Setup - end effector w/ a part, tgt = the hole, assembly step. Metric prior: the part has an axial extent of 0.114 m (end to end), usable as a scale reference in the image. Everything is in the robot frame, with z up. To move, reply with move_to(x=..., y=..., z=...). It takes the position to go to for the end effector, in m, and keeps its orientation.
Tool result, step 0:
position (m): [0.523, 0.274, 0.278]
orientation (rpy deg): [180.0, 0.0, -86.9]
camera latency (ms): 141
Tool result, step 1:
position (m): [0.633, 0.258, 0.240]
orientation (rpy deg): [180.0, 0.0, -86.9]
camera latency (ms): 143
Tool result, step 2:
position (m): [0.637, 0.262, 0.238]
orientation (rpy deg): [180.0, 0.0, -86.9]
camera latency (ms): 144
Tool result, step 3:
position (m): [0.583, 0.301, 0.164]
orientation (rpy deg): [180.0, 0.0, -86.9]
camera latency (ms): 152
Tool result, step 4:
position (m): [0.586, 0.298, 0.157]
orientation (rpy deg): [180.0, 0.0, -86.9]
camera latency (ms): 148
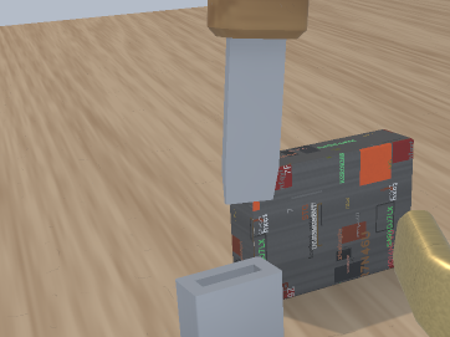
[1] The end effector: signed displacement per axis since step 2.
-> [-0.051, 0.036, -0.081]
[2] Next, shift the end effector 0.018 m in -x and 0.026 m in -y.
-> move_to(x=0.568, y=0.272, z=0.157)
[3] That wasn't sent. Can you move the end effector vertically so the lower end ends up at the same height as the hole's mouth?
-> move_to(x=0.586, y=0.298, z=0.133)
